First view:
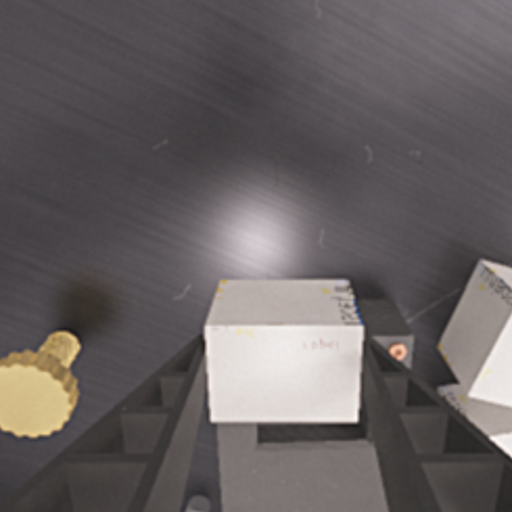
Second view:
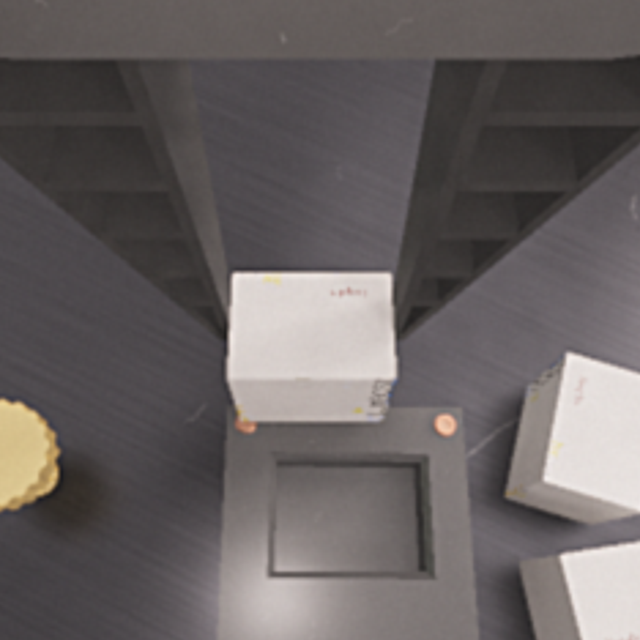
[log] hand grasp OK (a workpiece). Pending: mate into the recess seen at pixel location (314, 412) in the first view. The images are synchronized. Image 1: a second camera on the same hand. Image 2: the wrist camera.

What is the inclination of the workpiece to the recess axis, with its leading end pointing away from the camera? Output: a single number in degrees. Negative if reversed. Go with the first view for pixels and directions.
+3
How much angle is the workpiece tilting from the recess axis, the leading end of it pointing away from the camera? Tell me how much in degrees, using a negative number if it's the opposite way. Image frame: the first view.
+3
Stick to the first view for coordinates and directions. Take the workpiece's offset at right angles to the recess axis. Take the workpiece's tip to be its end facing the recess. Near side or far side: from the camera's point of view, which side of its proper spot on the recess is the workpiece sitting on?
Near side
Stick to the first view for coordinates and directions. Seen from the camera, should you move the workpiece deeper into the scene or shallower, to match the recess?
Deeper
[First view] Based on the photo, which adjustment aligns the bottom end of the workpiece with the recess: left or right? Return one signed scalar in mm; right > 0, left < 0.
+5.7
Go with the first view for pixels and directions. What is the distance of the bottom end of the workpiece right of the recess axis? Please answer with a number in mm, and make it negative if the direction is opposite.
-5.7
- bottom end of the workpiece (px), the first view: (284, 321)
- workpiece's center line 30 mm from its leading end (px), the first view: (284, 368)
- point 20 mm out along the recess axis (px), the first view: (320, 451)
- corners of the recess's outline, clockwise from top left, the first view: (255, 379), (373, 375), (367, 443), (257, 447)
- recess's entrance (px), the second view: (350, 513)
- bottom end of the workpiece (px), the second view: (311, 374)
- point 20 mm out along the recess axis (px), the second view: (359, 504)
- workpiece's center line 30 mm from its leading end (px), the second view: (311, 330)
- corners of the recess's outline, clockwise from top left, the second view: (276, 458), (421, 460), (427, 571), (274, 570)
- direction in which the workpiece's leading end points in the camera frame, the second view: [0.00, 0.38, 0.92]
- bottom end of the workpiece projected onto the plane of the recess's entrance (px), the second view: (311, 378)
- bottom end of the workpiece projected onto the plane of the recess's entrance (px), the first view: (283, 316)
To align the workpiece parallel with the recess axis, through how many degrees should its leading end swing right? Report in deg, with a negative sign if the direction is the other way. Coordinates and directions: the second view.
-3
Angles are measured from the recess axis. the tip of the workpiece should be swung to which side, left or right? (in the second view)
left
